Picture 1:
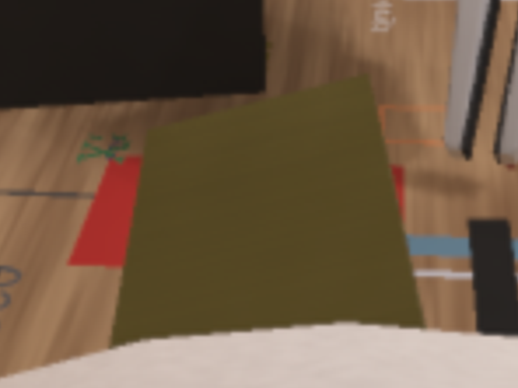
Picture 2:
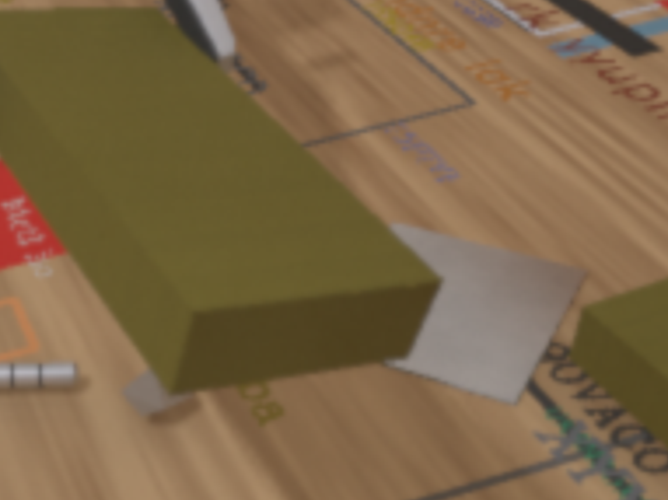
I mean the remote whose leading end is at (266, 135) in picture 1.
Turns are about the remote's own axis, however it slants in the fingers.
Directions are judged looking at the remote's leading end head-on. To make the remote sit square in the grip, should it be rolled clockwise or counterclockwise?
counterclockwise
